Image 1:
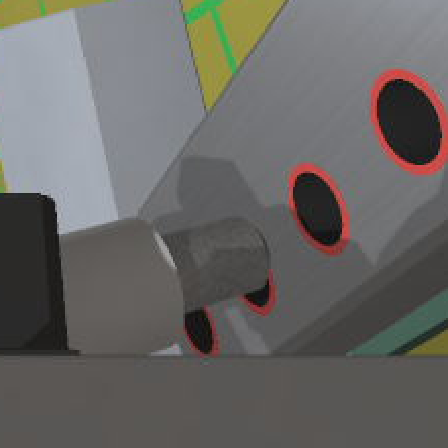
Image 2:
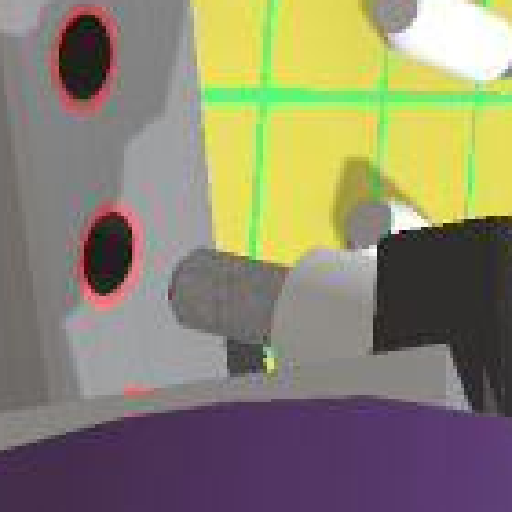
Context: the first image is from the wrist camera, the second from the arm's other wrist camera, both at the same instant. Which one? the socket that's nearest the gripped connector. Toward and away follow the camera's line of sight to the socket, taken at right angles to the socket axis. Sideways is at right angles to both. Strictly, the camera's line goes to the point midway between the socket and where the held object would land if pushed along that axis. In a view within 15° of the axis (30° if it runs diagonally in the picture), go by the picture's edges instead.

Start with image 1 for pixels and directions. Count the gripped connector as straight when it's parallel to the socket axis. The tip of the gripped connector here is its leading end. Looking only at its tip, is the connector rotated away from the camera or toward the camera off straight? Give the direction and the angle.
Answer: Away from the camera, 4°
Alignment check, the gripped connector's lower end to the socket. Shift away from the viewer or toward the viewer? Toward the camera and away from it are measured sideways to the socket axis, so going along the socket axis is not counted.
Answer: Away
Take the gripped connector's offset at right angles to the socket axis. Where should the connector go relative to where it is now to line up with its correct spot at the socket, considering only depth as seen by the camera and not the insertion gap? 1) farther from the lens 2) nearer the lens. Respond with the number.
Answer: 1
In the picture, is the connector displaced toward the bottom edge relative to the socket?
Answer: Yes
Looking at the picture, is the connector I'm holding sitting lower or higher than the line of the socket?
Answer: lower
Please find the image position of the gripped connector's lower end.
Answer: x=252, y=250
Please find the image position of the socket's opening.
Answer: x=317, y=208
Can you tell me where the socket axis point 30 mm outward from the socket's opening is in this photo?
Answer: x=89, y=277
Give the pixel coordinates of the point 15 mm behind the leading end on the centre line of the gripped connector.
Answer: x=138, y=283
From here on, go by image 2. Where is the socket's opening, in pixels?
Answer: x=108, y=253
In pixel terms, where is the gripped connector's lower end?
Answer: x=185, y=284
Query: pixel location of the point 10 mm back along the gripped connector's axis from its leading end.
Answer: x=271, y=305
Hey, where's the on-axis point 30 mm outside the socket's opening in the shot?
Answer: x=365, y=291
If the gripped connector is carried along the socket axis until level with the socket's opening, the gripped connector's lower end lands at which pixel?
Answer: x=94, y=270
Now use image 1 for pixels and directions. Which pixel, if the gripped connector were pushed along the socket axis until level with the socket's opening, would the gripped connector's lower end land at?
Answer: x=332, y=225
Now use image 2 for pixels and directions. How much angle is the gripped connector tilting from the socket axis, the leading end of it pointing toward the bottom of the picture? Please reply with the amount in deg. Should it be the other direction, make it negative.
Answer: -4
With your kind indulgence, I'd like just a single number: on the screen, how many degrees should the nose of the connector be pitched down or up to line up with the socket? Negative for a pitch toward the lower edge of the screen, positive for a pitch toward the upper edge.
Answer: -4°
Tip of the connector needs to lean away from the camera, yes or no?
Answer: Yes
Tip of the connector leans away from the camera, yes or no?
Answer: No
